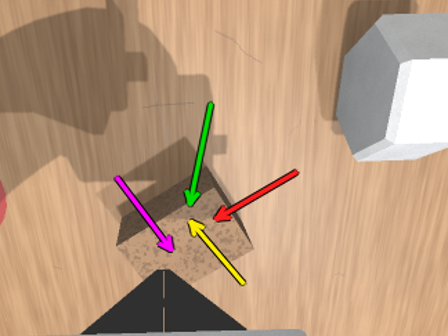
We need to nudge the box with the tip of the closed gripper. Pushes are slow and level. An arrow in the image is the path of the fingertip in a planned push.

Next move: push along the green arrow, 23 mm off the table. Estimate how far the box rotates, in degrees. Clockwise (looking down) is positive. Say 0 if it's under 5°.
7
